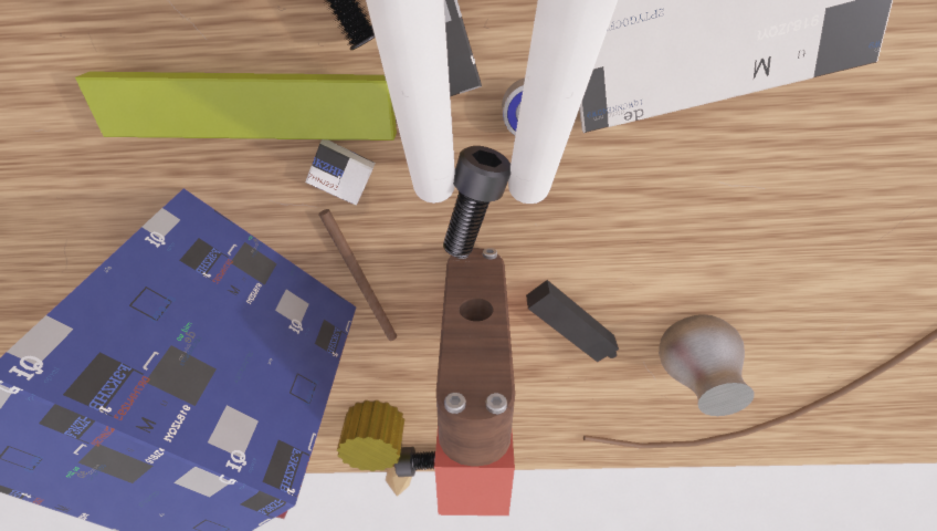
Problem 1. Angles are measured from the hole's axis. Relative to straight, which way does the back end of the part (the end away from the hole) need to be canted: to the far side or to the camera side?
Far side
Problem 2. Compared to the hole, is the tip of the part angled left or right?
Left.
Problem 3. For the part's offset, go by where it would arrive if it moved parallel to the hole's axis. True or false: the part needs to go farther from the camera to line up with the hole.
False
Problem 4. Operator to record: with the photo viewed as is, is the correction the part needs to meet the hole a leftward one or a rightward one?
Rightward
